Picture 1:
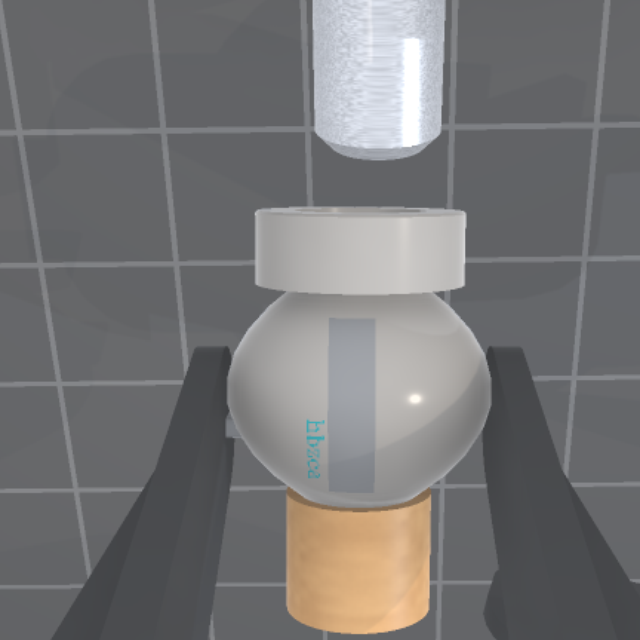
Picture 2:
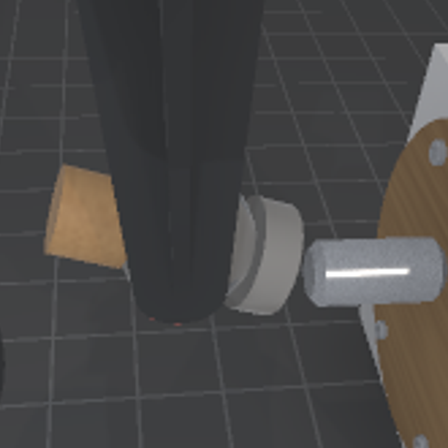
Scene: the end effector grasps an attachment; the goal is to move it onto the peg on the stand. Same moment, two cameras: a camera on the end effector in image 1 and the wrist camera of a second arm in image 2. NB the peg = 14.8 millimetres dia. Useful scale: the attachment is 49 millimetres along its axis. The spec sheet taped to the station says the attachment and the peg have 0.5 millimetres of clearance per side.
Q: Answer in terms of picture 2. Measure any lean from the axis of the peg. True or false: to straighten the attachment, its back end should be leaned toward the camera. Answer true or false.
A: false
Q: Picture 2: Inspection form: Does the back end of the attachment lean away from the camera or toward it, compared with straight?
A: The back end leans 12.9° toward the camera.
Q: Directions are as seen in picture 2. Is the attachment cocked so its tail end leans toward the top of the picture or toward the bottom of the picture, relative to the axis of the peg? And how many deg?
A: 13.6° up
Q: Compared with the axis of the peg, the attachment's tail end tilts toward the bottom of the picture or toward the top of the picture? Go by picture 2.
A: Up
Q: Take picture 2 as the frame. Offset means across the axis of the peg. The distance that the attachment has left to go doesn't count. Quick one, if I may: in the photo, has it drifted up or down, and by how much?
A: Up, 3 mm
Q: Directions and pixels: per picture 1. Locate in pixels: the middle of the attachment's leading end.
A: x=360, y=210
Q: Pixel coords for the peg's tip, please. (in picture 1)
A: x=377, y=145
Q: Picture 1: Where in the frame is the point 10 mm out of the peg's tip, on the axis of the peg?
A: x=377, y=225
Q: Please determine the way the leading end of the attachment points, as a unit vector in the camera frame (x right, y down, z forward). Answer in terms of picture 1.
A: [0.01, -0.99, -0.16]
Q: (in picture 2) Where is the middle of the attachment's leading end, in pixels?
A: x=277, y=260
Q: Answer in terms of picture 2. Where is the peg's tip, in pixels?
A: x=308, y=273
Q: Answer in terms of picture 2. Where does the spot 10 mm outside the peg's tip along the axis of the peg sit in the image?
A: x=264, y=275
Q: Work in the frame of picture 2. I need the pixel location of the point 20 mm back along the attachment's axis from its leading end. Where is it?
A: x=192, y=240
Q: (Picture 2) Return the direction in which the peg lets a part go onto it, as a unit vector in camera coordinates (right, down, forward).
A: [0.99, -0.04, 0.13]
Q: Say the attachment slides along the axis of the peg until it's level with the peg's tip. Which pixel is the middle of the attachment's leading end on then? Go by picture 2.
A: x=308, y=259
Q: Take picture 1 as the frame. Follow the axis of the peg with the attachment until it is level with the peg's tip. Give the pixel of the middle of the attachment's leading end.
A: x=360, y=152
